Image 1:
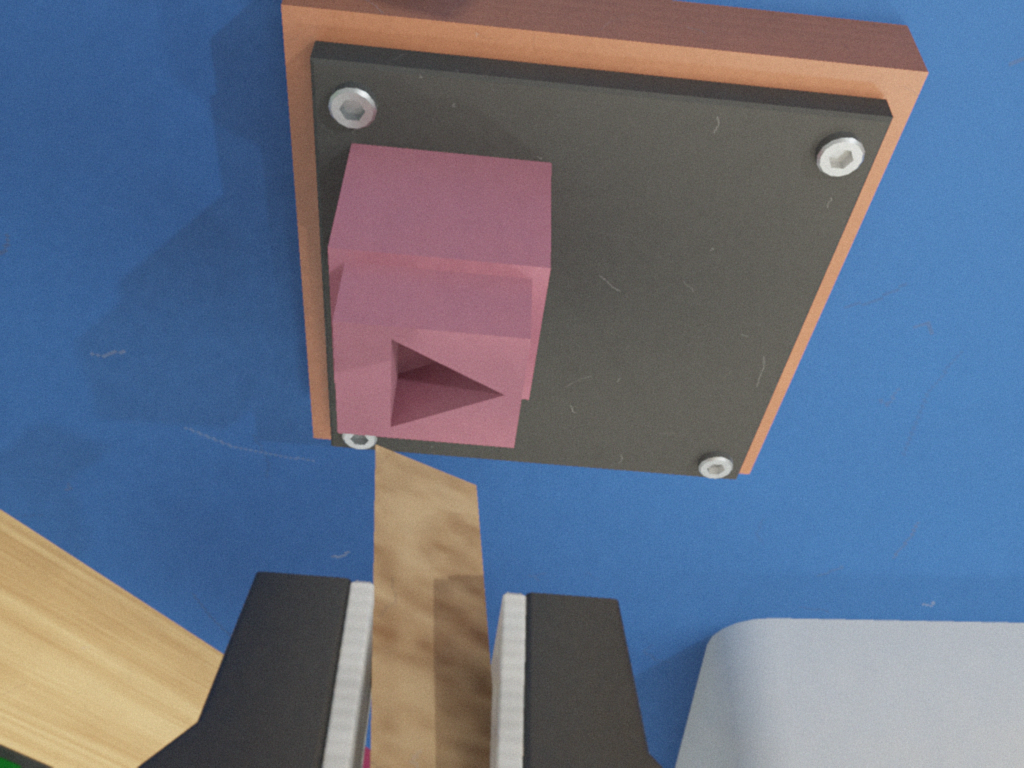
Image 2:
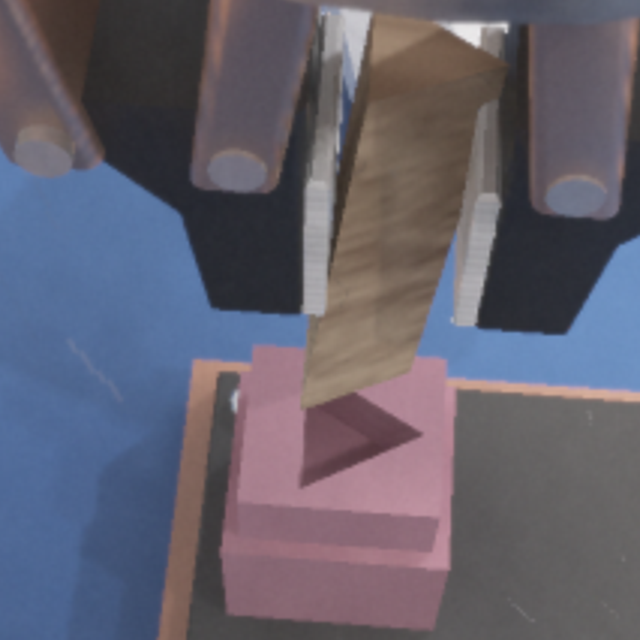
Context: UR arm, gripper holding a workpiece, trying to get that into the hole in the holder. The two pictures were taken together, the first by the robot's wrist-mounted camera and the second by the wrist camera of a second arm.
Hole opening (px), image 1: (429, 388)
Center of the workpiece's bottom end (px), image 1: (409, 485)
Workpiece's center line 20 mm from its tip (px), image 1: (411, 637)
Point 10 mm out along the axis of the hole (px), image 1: (421, 452)
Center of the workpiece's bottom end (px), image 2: (339, 363)
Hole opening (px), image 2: (344, 428)
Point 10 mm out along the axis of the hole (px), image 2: (347, 387)
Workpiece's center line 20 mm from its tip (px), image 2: (369, 244)
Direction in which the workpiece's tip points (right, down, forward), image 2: [-0.13, 0.52, 0.84]
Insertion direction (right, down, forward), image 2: [-0.01, 0.45, 0.89]
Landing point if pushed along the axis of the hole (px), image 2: (335, 426)
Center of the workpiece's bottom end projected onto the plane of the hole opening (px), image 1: (420, 387)
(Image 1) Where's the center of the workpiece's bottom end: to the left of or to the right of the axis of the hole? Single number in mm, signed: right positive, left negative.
-1.0
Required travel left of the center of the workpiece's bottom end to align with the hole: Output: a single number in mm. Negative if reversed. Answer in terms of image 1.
-1.0
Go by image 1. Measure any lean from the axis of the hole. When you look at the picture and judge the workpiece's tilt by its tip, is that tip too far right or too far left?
The tip is too far left.
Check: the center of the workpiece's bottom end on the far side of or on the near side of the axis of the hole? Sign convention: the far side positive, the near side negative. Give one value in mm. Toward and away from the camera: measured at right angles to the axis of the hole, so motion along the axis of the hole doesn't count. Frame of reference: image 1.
-0.1
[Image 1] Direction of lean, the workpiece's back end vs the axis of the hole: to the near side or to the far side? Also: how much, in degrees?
6 degrees to the near side
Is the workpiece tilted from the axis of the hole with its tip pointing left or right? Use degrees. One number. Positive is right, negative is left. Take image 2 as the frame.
-6
